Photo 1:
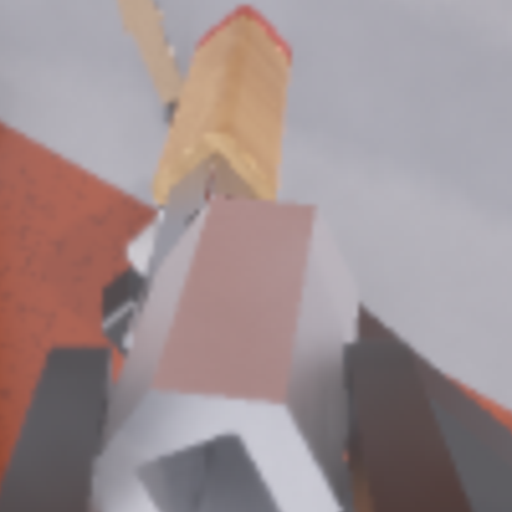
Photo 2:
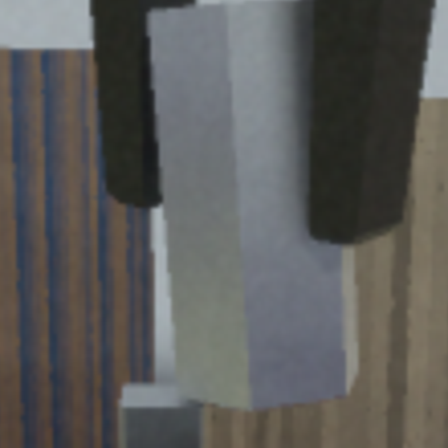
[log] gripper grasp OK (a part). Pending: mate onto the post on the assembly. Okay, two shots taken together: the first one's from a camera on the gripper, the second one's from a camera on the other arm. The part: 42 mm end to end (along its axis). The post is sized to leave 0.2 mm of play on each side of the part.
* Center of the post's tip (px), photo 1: [181, 347]
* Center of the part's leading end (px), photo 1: [258, 279]
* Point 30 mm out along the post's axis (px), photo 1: [152, 483]
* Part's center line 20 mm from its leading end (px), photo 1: [238, 368]
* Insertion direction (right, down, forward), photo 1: [0.08, -0.37, 0.93]
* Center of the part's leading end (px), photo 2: [269, 385]
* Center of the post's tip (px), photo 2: [162, 395]
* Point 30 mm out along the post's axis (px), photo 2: [162, 127]
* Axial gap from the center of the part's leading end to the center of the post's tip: 1.0 mm
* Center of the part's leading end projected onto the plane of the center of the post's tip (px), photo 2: [269, 393]
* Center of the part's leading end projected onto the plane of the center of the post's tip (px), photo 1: [258, 276]
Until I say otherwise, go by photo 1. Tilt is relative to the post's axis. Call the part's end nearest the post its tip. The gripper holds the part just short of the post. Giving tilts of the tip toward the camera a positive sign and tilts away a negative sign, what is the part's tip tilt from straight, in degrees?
+3.7°
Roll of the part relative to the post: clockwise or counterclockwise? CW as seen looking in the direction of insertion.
Clockwise
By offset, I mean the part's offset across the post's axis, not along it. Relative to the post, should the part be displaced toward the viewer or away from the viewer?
Away from the viewer
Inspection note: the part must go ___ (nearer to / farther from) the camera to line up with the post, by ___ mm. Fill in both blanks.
Farther from, 10.1 mm
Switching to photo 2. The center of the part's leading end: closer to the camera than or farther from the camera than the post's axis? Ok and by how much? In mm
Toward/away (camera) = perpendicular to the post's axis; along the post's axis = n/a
1.6 mm farther
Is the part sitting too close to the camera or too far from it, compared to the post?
Too far
